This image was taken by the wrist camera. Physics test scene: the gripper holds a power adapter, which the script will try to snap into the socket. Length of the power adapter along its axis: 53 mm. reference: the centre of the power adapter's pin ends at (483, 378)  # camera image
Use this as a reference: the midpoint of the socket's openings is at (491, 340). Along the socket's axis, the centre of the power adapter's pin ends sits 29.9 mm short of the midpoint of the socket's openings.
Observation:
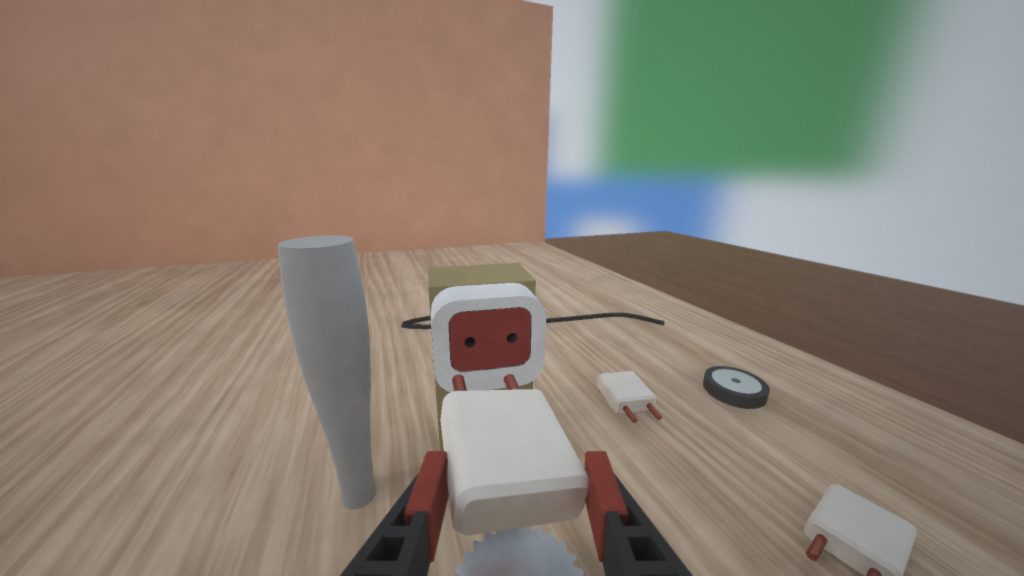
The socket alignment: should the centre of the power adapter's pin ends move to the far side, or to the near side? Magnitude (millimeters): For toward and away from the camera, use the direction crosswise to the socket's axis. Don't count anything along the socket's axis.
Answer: Far side, 2.1 mm
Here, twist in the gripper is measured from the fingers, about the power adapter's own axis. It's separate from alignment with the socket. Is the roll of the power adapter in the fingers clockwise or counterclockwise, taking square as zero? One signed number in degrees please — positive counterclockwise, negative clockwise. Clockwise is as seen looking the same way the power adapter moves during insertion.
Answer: -10
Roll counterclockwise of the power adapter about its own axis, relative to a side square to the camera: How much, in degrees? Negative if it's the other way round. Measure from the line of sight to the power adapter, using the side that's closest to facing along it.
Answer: -23
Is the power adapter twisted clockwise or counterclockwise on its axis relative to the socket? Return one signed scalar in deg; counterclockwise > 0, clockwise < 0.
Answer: -9
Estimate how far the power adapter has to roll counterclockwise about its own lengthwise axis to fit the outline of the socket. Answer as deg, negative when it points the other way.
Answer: 9
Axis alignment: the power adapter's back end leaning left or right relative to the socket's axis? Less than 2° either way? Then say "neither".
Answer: neither
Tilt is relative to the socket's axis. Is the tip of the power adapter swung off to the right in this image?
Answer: No.
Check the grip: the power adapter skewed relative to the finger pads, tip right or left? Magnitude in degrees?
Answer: Left, 16°
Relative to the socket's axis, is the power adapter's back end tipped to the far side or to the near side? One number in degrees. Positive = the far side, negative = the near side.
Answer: 3
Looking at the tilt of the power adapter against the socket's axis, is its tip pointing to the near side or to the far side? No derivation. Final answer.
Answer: Near side
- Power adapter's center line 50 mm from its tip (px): (522, 498)
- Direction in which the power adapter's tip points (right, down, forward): [-0.27, -0.34, 0.90]
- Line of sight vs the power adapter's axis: 36°
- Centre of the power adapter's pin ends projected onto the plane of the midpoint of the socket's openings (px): (473, 341)
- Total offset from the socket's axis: 7.8 mm
